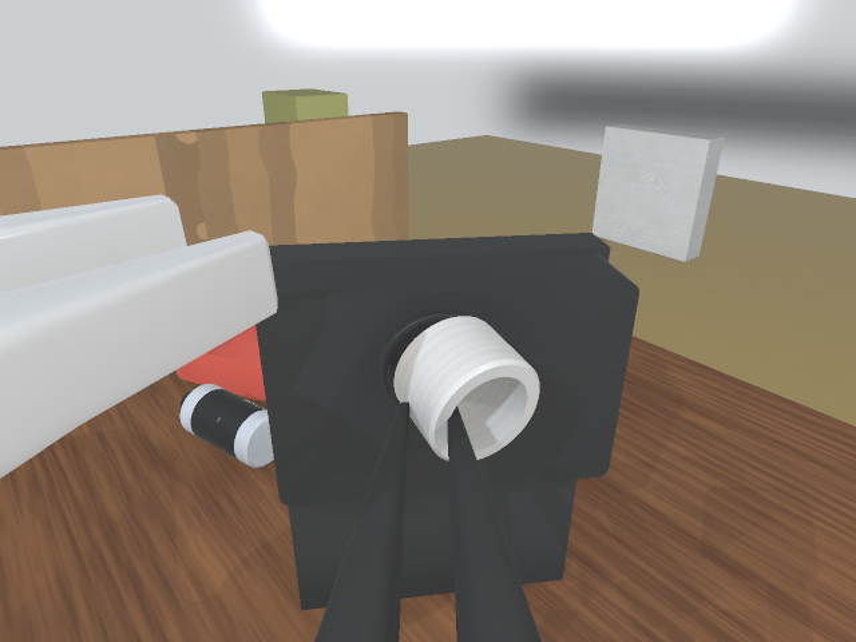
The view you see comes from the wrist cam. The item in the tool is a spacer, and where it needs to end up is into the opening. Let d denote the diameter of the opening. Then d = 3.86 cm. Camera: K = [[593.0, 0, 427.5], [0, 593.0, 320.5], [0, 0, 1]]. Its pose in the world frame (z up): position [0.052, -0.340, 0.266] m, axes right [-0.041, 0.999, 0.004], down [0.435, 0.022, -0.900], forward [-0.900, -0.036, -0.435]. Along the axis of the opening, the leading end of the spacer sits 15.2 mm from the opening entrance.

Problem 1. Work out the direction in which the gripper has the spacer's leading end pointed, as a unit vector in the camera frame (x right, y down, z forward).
[-0.45, -0.51, 0.73]
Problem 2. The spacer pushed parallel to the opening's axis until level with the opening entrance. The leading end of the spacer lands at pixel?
[440, 344]
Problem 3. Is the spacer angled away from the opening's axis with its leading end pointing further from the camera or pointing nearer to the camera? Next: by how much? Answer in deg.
Nearer, 13°
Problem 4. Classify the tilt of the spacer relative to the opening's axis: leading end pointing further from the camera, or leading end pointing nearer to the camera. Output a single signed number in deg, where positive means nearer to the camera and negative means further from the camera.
+13
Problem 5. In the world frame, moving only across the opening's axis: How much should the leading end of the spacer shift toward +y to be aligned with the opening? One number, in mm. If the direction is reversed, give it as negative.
+0.9
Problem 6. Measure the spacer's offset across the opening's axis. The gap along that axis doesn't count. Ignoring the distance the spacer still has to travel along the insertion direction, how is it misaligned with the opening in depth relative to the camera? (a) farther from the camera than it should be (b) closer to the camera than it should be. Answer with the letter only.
b
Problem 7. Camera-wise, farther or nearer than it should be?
Nearer
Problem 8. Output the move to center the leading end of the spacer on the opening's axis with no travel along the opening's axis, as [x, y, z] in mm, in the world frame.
[-0.2, 0.9, -10.9]
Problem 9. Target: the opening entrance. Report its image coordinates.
[442, 371]
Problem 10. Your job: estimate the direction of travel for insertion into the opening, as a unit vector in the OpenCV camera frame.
[-0.14, -0.43, 0.89]
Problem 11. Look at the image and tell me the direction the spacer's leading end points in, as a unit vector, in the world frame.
[-0.86, -0.49, 0.14]
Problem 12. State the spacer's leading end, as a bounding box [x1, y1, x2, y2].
[394, 316, 497, 413]
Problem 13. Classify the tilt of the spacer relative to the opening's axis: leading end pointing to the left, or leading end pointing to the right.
Left
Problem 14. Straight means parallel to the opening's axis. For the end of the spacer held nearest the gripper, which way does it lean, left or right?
right
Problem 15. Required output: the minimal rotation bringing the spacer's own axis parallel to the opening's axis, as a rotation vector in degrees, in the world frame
[1, -8, -19]
